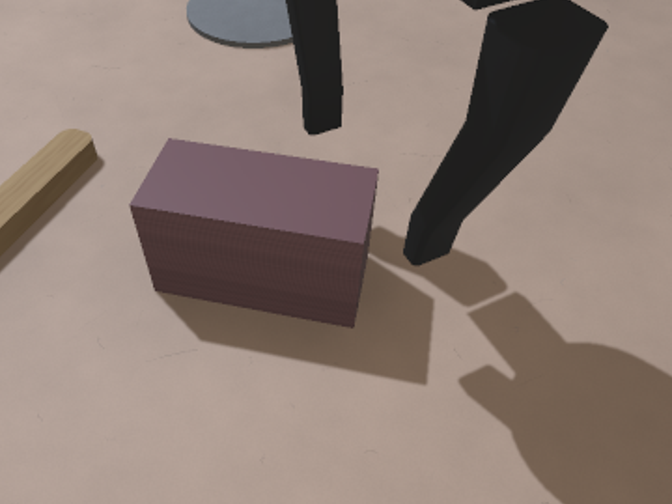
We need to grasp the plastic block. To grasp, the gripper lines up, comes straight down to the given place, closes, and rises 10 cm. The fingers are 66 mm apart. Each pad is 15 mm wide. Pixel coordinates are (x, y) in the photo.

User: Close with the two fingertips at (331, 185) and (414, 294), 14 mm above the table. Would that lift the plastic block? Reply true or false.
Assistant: false
